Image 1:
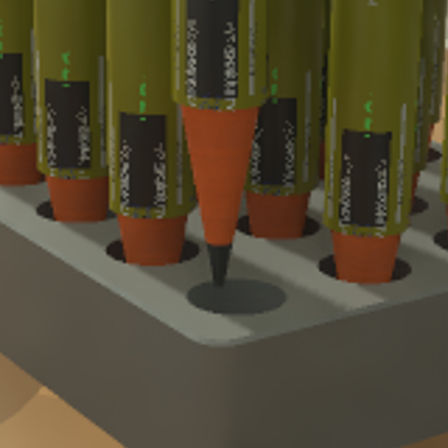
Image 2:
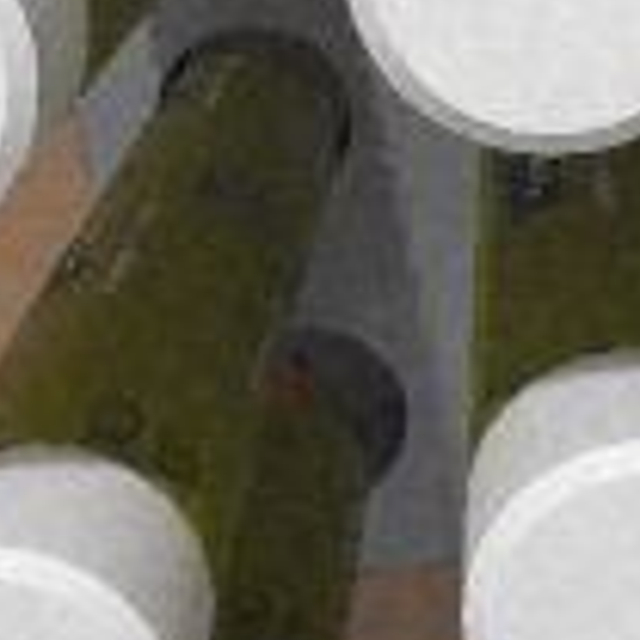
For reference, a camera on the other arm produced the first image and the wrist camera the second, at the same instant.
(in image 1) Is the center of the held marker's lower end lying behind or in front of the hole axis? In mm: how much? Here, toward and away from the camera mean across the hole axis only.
behind, 4.3 mm
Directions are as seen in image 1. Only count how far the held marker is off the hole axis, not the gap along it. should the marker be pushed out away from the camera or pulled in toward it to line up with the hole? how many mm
pulled in toward the camera, 4.3 mm
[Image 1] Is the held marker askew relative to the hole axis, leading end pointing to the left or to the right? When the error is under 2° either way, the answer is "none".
none
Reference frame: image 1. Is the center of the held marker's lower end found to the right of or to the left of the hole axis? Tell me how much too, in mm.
left, 3.0 mm
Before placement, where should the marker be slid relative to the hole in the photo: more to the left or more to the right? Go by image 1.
It should be slid more to the right.
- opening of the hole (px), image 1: [236, 296]
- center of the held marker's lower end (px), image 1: [219, 285]
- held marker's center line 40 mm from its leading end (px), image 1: [220, 51]
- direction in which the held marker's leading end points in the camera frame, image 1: [-0.05, 0.94, 0.33]
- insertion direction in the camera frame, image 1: [-0.06, 0.94, 0.33]
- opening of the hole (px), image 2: [311, 418]
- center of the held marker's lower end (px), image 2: [299, 362]
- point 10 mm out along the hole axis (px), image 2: [303, 454]
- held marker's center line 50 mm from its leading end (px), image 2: [246, 563]
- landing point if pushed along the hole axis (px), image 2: [299, 362]
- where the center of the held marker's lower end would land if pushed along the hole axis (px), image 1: [219, 286]
